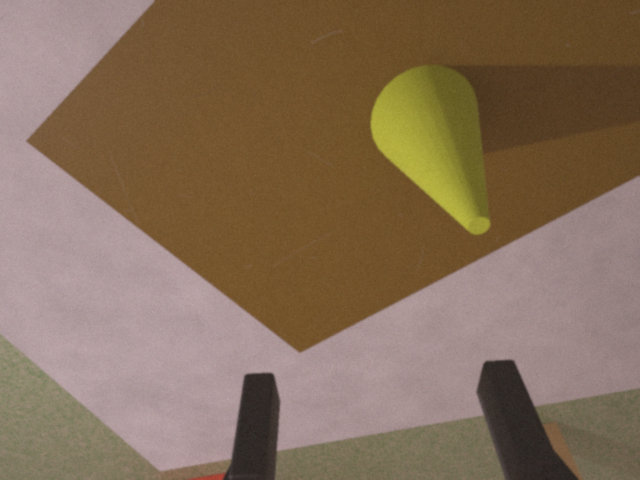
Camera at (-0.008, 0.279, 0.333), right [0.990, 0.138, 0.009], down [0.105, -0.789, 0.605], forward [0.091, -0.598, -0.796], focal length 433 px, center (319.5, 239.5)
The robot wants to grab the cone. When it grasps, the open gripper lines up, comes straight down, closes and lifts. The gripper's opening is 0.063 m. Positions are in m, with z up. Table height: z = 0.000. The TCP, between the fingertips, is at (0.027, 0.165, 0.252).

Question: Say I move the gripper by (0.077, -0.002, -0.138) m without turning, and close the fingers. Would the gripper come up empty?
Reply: No

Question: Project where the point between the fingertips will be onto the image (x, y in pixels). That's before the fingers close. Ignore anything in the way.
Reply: (478, 189)

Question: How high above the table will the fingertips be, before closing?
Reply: 0.114 m
